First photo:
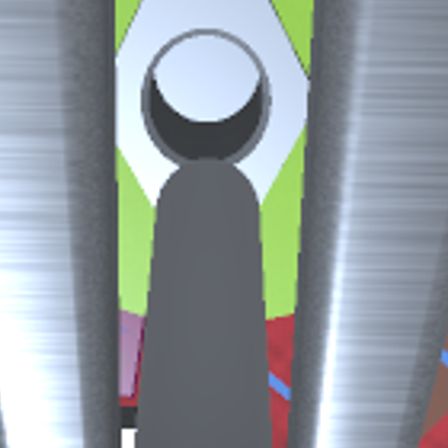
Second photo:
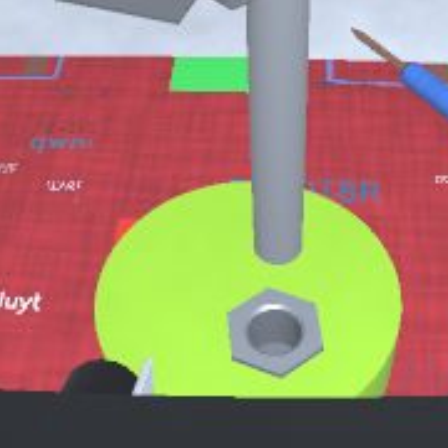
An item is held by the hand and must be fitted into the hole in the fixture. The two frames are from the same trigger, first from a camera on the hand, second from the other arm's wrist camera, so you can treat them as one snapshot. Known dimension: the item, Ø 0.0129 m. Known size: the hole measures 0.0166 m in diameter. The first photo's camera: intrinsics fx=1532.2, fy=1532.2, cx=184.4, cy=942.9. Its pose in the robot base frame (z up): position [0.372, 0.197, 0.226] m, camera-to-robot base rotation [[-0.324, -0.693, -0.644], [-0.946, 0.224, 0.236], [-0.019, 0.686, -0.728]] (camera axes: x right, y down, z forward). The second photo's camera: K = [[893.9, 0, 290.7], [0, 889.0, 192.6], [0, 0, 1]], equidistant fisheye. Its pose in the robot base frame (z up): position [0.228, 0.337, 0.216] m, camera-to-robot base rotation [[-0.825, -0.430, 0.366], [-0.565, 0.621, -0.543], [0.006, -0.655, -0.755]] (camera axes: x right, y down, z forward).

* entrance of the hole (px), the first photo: [205, 102]
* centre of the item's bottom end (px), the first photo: [207, 214]
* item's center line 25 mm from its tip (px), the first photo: [206, 291]
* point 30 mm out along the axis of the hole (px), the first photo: [203, 169]
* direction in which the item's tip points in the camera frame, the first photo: [0.02, -0.69, 0.73]
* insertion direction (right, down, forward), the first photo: [0.02, -0.69, 0.73]
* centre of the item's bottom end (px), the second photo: [278, 245]
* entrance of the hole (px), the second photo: [274, 329]
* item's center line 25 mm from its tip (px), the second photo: [277, 183]
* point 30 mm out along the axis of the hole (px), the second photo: [273, 272]
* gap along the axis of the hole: 43 mm
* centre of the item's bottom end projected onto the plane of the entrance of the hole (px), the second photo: [278, 331]
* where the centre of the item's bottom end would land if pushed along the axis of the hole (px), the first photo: [210, 112]
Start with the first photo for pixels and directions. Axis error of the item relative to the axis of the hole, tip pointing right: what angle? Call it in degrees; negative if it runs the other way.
0
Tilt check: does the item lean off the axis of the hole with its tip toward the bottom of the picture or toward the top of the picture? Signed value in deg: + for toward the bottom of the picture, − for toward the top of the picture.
0
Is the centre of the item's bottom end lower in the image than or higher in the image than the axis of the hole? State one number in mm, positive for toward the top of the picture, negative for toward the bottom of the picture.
-1
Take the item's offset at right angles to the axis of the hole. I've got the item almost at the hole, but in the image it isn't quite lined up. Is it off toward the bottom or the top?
bottom
